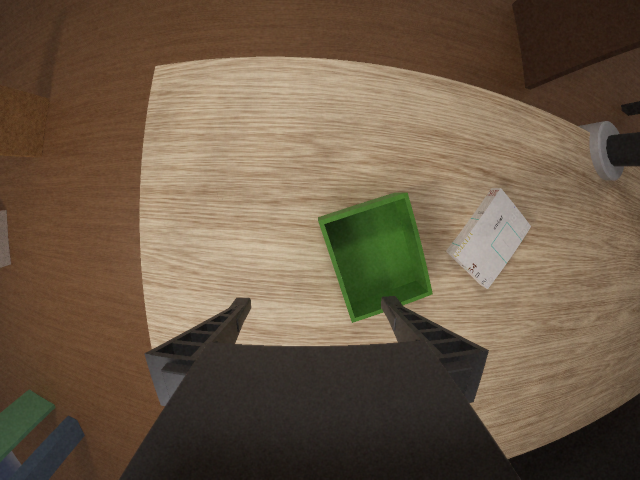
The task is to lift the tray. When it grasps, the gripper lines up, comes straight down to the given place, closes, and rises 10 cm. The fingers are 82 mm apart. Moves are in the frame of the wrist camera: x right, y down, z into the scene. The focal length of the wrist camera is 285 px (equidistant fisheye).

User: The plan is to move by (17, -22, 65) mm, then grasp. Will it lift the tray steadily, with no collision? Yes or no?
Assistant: No

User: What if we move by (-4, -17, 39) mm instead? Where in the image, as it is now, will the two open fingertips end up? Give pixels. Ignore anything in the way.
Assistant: (257, 270) and (365, 269)

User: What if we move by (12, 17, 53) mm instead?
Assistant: (281, 309) and (381, 308)

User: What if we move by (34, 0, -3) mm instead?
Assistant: (305, 305) and (433, 301)

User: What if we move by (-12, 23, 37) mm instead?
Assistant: (249, 321) and (355, 321)
